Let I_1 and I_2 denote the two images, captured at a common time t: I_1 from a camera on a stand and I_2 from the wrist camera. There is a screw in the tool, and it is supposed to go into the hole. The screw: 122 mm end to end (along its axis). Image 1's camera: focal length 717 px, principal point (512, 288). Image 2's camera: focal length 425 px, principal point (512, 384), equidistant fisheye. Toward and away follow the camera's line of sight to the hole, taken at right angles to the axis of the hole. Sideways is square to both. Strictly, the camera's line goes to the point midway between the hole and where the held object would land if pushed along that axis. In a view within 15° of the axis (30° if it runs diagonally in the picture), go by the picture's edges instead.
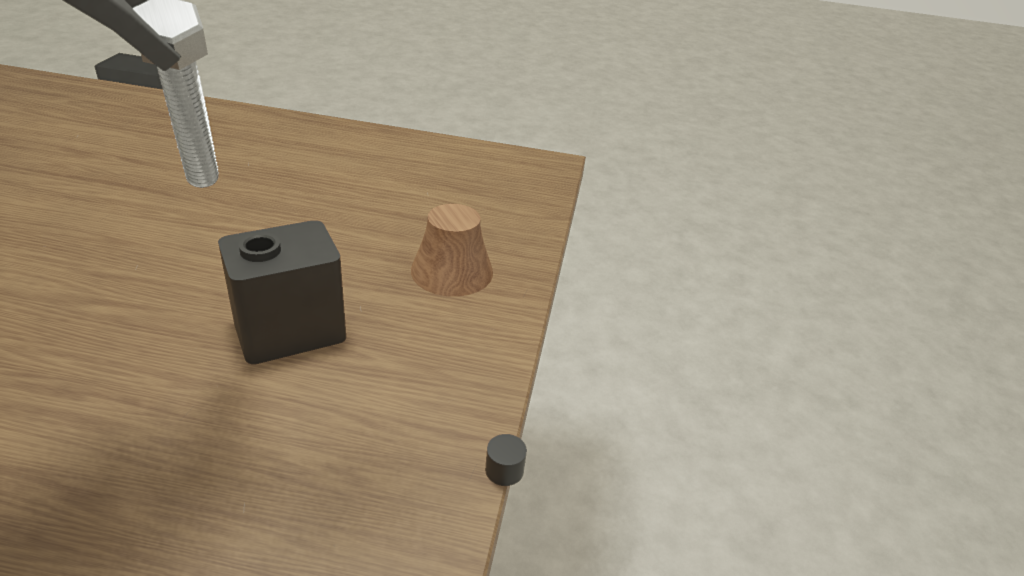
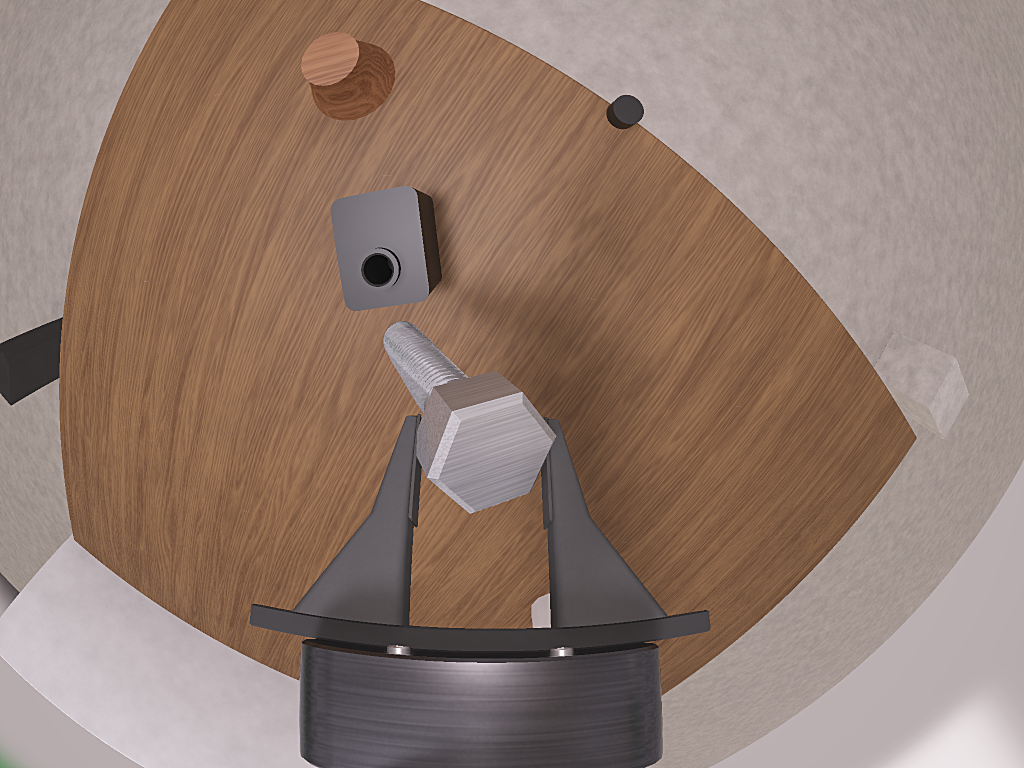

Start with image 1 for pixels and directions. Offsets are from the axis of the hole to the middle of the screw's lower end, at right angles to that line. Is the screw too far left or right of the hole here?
left
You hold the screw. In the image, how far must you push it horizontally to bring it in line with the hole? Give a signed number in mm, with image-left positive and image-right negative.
-29 mm
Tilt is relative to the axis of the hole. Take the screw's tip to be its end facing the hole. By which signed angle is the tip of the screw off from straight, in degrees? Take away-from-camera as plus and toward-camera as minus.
+22°
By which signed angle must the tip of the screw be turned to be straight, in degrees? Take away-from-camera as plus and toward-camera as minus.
-22°
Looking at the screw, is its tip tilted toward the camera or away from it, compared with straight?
away
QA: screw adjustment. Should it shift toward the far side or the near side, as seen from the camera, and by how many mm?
Far side, 30 mm
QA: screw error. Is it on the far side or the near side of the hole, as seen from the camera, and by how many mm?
Near side, 30 mm
